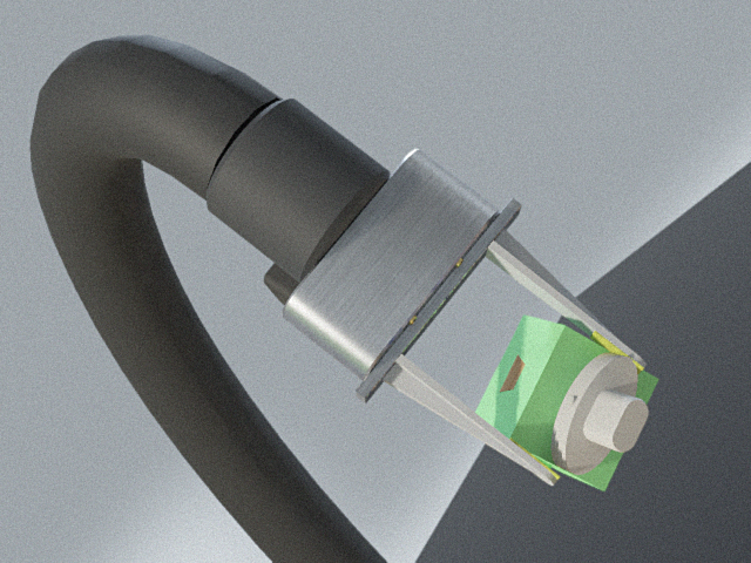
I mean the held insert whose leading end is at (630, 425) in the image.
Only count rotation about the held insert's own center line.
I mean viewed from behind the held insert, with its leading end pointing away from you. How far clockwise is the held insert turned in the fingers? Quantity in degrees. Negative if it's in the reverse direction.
14
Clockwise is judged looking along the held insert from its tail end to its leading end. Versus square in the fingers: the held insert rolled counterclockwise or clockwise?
Clockwise
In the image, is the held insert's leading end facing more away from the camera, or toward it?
Toward
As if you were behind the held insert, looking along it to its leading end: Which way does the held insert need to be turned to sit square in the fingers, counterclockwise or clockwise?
Counterclockwise
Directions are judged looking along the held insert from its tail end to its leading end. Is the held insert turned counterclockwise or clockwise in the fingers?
Clockwise
